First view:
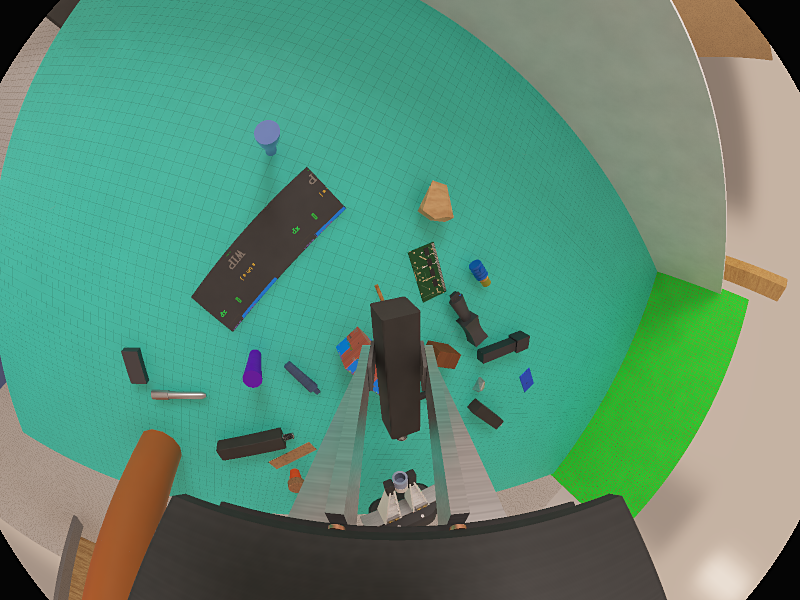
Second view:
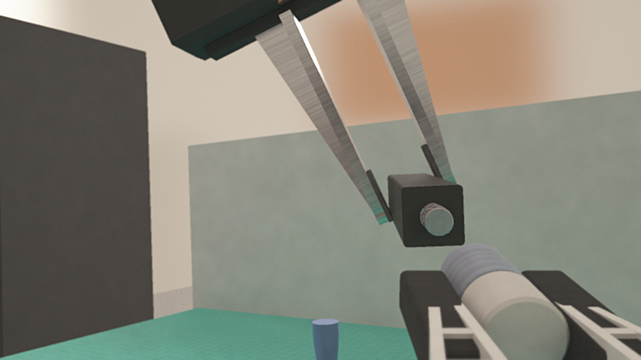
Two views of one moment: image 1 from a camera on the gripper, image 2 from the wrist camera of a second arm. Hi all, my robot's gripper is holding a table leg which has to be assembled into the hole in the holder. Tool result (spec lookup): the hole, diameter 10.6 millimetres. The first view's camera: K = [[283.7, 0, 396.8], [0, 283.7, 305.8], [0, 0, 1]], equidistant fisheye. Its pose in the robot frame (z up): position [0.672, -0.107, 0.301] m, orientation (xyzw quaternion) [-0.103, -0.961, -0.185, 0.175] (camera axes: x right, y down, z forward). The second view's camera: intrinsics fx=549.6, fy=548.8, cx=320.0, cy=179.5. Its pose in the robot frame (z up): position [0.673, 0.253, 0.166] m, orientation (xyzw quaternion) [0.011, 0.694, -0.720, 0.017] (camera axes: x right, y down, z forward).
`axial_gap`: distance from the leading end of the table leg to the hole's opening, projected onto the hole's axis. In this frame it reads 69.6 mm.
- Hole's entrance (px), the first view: (399, 477)
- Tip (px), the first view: (401, 436)
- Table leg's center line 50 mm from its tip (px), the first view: (398, 391)
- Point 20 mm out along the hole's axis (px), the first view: (398, 470)
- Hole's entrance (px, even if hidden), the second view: (474, 276)
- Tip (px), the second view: (439, 222)
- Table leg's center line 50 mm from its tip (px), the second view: (421, 206)
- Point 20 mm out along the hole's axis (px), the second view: (451, 248)
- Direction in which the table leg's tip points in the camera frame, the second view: [-0.07, 0.06, -1.00]
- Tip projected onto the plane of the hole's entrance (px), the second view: (508, 305)
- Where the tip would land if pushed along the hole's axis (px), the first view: (404, 469)
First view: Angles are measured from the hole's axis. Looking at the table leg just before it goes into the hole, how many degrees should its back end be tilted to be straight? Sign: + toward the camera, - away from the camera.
+8°
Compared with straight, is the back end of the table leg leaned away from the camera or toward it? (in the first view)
Away from the camera
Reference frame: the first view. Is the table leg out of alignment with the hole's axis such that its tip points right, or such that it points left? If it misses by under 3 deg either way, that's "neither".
neither
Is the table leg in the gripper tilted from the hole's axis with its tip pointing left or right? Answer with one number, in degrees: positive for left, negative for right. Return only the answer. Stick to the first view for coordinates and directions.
+1
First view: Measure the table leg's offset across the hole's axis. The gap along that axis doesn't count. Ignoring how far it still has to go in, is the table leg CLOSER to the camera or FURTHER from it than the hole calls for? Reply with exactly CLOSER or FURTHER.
FURTHER
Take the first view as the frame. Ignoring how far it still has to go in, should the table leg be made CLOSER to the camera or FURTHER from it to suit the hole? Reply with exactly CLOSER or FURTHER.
CLOSER
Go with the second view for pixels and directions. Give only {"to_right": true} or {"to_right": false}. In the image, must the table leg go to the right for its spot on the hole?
{"to_right": false}
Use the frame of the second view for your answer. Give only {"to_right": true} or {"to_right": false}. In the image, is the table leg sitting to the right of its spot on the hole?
{"to_right": true}
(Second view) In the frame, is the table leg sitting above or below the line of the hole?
Below
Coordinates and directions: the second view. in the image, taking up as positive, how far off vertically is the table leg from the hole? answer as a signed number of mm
-6.6 mm
